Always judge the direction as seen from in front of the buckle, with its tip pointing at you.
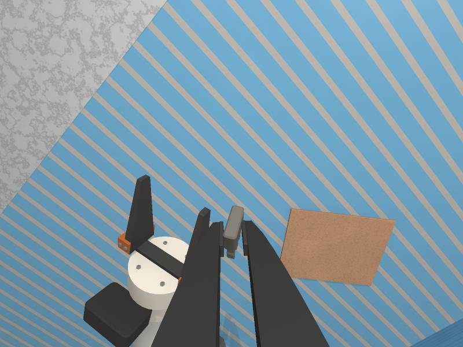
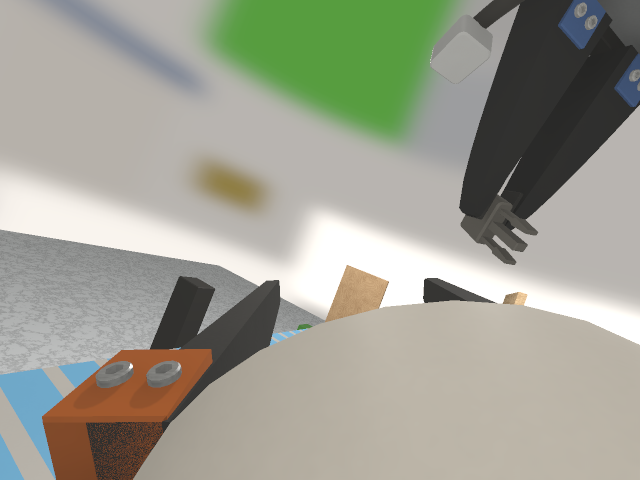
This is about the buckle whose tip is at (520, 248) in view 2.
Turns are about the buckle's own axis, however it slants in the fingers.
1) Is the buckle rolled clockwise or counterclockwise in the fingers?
counterclockwise

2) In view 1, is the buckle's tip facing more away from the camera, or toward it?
away
